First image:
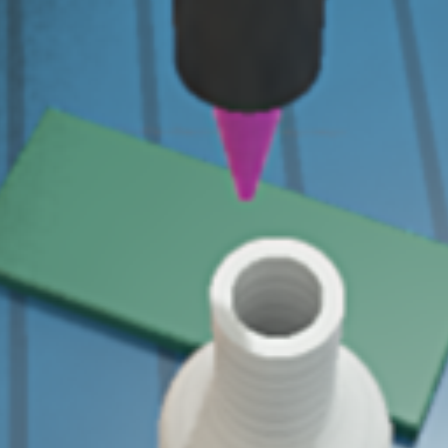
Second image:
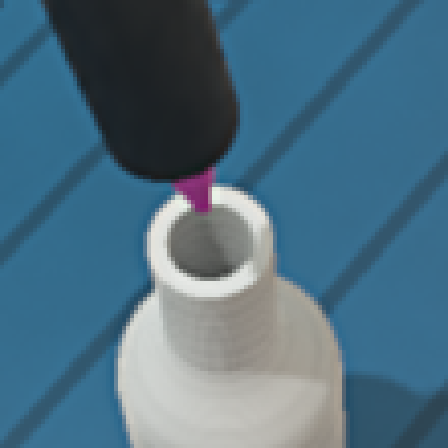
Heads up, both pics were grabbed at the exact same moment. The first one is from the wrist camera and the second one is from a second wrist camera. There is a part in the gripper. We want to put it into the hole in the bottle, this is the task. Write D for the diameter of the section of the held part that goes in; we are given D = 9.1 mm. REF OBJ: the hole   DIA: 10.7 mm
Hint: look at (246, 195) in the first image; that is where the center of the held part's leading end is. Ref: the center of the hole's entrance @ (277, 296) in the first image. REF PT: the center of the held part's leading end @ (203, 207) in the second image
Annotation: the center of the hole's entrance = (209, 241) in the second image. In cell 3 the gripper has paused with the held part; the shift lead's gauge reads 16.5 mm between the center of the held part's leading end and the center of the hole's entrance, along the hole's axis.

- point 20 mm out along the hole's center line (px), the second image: (197, 156)
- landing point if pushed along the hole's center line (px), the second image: (213, 275)
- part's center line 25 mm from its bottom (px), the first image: (248, 29)
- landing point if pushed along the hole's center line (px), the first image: (246, 273)
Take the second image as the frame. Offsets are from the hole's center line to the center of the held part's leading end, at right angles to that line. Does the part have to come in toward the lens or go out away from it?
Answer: out
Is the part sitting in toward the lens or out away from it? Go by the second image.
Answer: in
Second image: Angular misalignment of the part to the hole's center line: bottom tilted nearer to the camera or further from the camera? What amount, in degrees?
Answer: further, 3°
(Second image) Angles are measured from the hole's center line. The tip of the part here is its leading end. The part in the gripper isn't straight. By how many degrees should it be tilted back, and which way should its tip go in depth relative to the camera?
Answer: 3°, tip toward the camera
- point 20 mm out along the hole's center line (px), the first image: (279, 201)
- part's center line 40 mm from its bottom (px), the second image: (136, 28)
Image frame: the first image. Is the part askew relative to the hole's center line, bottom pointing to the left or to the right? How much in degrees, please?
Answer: left, 1°
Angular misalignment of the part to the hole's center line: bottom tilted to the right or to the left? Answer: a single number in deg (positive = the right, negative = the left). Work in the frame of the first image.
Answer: -1
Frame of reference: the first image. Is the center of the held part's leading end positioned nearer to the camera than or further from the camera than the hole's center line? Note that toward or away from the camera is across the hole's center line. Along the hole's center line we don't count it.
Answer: further
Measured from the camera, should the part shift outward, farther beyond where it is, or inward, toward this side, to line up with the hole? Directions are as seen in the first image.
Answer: Inward
